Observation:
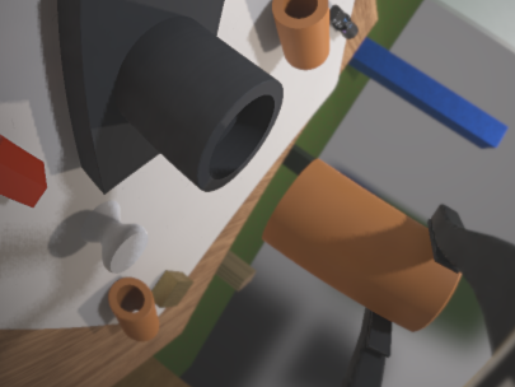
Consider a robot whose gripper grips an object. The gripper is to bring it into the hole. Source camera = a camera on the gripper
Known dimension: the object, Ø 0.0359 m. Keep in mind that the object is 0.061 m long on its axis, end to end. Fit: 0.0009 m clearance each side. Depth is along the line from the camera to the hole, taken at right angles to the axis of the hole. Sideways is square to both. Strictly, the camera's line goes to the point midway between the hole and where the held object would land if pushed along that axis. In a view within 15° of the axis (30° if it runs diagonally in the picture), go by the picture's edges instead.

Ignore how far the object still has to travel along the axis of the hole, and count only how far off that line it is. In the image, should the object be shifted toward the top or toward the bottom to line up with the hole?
Toward the top

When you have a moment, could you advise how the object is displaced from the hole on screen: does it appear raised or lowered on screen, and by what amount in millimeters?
Lowered, 7.5 mm

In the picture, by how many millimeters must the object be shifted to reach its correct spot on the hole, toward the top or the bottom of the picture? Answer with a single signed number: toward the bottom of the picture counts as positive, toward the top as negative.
-7.5 mm
